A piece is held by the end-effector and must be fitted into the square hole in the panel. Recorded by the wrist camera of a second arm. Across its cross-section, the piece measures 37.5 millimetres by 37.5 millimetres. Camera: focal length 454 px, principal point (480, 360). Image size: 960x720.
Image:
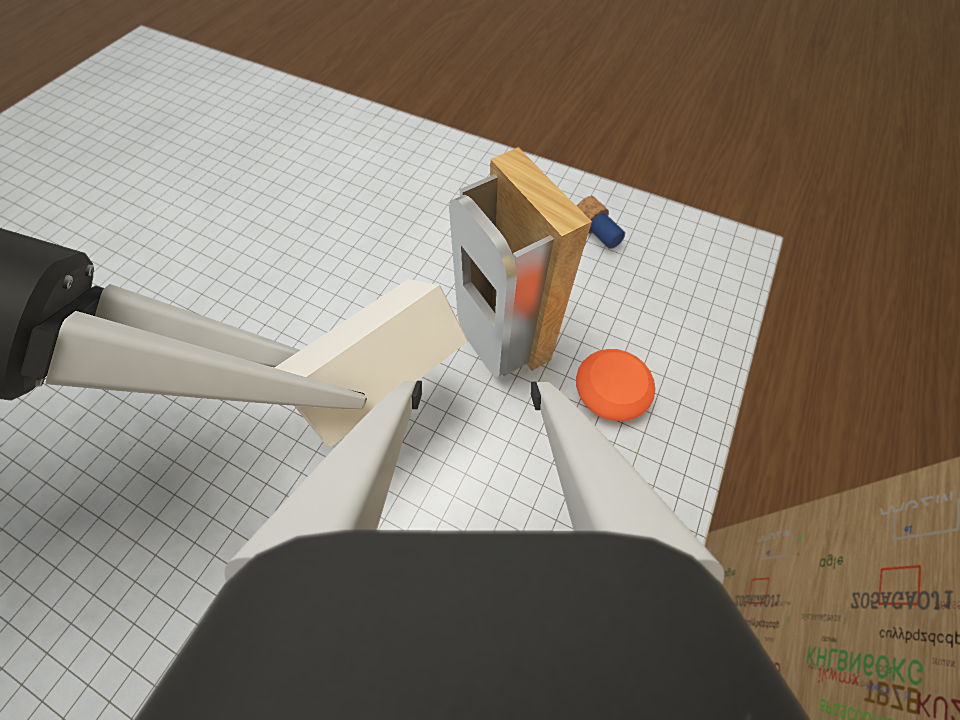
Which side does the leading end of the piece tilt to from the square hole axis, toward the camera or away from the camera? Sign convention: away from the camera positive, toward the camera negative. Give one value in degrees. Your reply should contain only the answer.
+8

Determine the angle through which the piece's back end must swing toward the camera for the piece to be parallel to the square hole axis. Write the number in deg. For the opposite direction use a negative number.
-8

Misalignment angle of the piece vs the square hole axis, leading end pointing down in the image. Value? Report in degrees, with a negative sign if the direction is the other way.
-8

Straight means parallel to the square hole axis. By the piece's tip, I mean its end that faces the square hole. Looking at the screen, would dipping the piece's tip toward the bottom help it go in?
Yes

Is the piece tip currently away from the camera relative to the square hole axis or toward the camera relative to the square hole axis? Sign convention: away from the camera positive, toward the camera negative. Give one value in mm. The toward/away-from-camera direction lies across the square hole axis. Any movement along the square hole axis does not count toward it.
+0.8

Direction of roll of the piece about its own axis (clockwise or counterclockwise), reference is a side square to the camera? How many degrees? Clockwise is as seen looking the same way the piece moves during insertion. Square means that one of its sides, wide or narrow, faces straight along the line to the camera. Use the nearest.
23° clockwise

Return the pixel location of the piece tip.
(438, 308)

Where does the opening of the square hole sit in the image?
(478, 287)

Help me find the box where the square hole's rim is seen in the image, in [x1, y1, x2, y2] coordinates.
[460, 244, 496, 328]

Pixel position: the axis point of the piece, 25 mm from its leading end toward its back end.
(404, 333)

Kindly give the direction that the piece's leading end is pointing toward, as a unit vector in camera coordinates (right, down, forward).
[0.73, -0.59, 0.35]

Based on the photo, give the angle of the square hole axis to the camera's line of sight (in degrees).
72

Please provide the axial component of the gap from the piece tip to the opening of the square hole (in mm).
27.0

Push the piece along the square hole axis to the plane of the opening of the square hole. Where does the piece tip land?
(478, 289)
